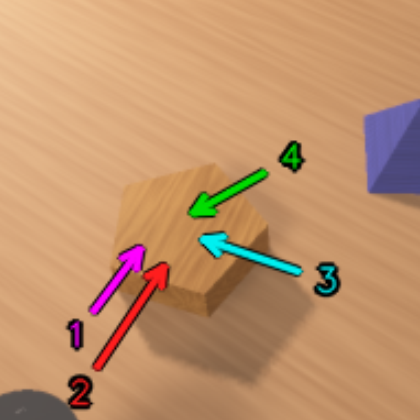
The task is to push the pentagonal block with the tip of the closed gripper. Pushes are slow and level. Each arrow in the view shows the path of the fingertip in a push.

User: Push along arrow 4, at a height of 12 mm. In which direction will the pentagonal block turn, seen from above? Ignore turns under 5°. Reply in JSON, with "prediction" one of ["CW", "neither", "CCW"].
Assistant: {"prediction": "CCW"}

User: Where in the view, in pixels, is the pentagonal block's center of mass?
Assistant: [186, 237]

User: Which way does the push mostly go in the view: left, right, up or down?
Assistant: left

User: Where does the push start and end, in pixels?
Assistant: From [263, 173] to [193, 212]
